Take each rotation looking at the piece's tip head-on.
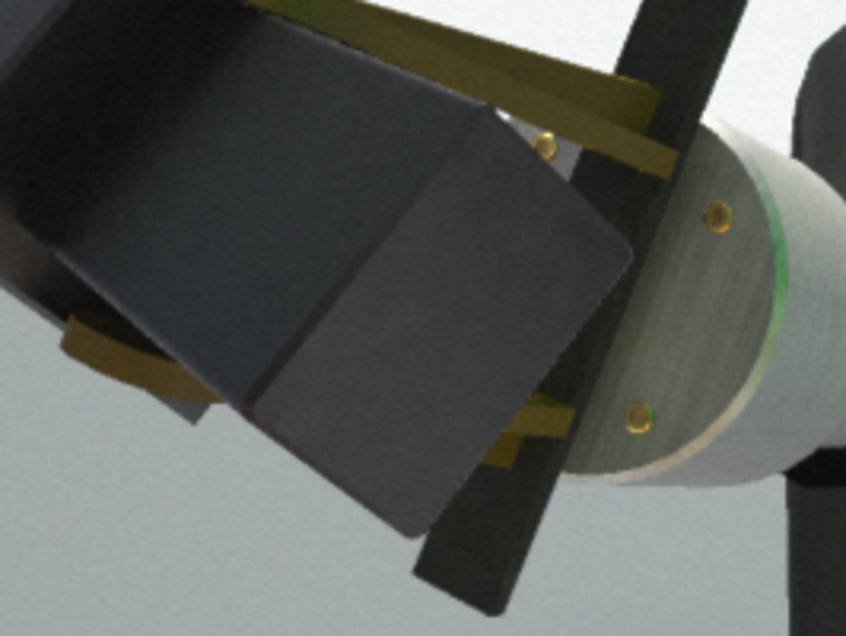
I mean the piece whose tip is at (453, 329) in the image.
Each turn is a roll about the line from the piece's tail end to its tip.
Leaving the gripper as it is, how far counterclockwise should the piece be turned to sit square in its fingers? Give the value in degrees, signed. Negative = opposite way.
19.0
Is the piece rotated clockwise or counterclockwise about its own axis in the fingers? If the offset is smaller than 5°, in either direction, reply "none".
clockwise
